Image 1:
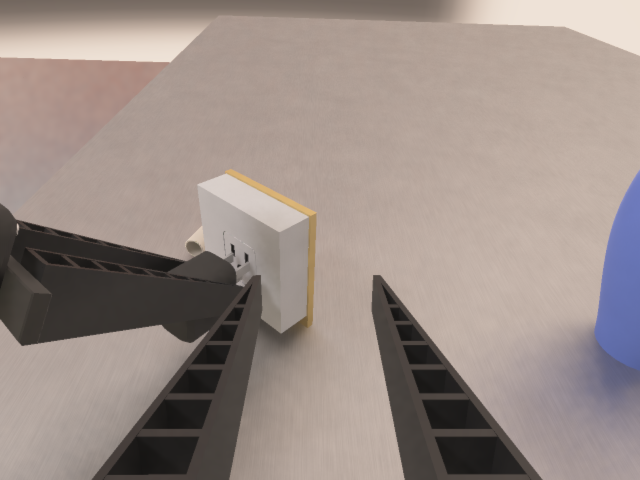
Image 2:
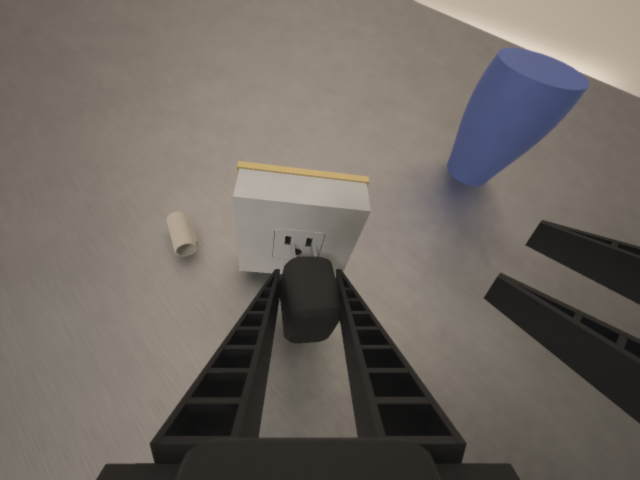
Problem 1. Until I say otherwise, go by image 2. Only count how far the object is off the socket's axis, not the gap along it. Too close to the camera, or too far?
Too far.
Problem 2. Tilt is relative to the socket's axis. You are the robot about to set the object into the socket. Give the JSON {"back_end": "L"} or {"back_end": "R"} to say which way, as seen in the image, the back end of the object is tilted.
{"back_end": "R"}
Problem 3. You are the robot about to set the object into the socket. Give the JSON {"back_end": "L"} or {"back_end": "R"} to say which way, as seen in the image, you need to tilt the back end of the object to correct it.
{"back_end": "L"}
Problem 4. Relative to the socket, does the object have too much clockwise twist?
Yes.
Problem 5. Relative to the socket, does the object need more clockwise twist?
No.
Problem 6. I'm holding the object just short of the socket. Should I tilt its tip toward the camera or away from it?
Toward the camera.
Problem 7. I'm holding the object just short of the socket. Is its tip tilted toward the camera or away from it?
Away from the camera.
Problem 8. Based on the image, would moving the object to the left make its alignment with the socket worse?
No
